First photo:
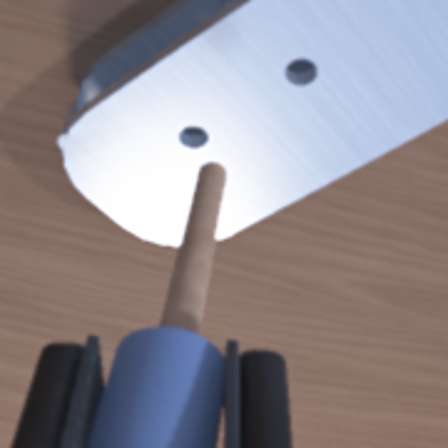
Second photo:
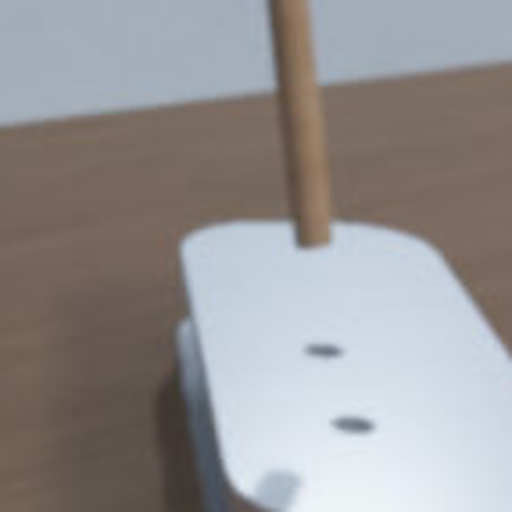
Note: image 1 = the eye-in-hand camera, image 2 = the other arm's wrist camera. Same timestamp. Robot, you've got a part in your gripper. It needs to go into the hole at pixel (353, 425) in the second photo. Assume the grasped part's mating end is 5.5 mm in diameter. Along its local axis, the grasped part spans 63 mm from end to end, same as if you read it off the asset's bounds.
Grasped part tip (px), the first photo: [212, 173]
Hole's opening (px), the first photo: [193, 137]
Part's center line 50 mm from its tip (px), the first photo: [162, 404]
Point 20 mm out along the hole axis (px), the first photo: [188, 206]
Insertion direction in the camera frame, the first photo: [0.04, -0.66, 0.75]
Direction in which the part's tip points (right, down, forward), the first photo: [0.14, -0.54, 0.83]
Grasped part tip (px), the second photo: [313, 243]
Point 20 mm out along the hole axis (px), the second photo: [366, 286]
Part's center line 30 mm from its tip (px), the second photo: [289, 18]
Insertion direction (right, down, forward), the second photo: [-0.04, 0.89, 0.45]
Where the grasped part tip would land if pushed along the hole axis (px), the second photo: [302, 394]
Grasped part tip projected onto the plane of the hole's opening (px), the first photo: [215, 96]
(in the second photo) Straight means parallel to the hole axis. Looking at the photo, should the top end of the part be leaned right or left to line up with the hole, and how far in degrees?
Right, 10°
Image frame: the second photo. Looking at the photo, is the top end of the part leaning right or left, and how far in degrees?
Left, 10°
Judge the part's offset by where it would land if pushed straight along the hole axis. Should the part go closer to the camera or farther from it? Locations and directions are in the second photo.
Closer
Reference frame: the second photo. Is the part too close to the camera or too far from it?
Too far
